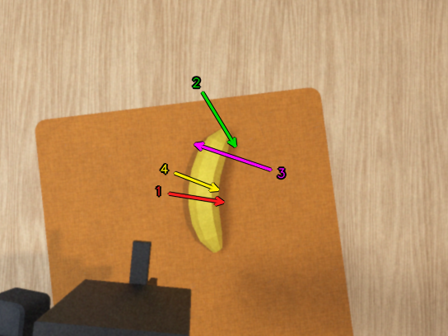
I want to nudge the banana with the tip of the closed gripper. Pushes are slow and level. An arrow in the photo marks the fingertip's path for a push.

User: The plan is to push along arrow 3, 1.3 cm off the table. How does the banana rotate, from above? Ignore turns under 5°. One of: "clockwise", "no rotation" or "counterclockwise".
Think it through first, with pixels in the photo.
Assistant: The push goes from (270, 169) to (195, 144).
In the photo, it goes mostly left.
The center of mass is at (208, 189).
The push's line passes above the center of mass.
Pushing left, above the center of mass, turns it counterclockwise.
Answer: counterclockwise
